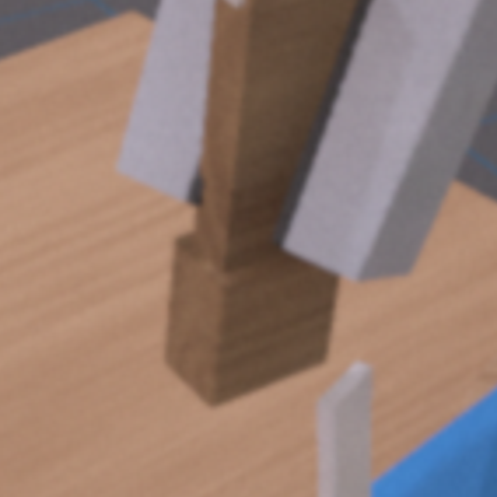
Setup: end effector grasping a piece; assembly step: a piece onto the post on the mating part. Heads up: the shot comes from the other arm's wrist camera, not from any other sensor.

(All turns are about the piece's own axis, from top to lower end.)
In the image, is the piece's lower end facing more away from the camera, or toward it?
away

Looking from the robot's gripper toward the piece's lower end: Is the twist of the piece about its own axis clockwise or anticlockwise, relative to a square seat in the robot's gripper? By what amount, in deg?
21 degrees clockwise
